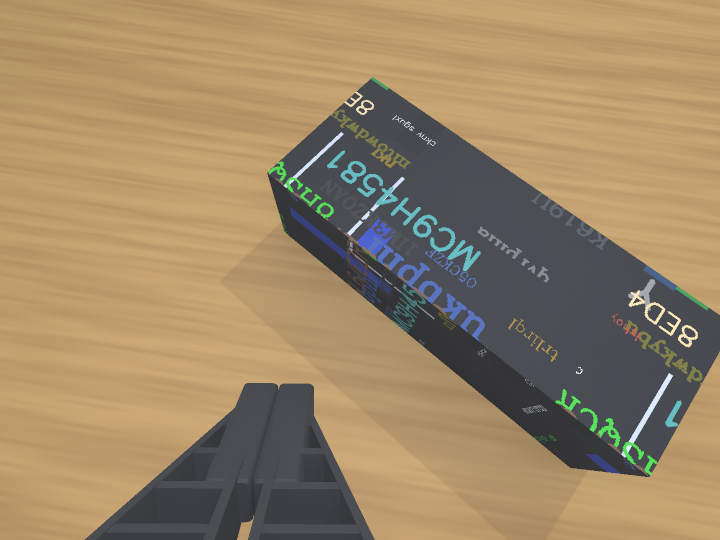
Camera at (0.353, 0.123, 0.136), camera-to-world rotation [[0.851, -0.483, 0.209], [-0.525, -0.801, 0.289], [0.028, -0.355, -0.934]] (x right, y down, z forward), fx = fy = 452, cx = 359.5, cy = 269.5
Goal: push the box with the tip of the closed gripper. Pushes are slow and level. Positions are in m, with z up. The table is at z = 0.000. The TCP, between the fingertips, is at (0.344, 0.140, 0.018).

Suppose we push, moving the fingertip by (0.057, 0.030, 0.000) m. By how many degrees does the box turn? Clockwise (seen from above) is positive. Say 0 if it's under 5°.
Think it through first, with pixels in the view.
The push goes from (279, 399) to (403, 204).
In the view, it goes mostly up.
The center of mass is at (470, 270).
The push's line passes left of the center of mass.
Pushing up, left of the center of mass, turns it clockwise.
Answer: 29
